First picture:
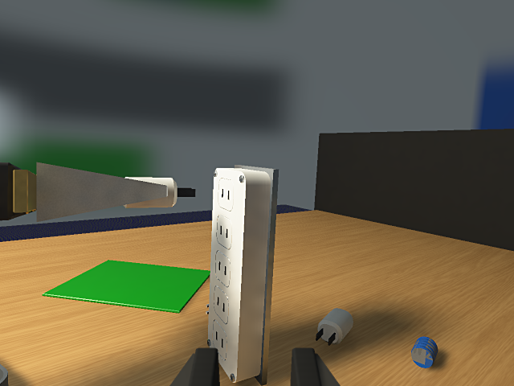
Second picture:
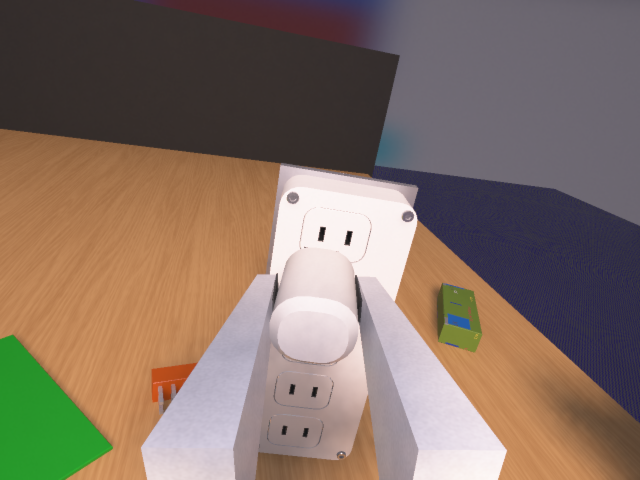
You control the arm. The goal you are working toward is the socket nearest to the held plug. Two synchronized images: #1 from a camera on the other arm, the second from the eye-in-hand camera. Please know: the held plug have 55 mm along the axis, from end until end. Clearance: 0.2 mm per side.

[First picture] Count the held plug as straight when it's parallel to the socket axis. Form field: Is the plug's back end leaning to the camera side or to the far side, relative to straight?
The back end leans 4° to the far side.
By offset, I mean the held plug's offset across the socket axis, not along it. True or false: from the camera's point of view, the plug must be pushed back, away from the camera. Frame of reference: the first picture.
False
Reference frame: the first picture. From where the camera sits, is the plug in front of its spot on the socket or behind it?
behind
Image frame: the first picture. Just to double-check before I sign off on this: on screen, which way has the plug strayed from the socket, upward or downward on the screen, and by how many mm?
Upward, 1.9 mm
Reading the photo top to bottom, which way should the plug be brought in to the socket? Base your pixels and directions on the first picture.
Toward the bottom
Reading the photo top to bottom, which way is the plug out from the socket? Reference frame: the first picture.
Toward the top
